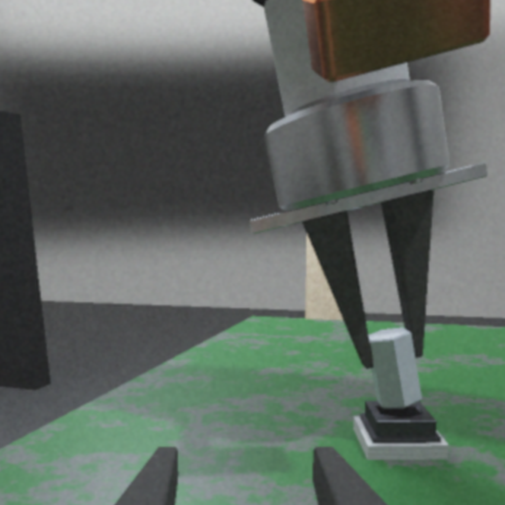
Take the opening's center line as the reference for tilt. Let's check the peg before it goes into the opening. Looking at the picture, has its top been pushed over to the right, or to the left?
Left
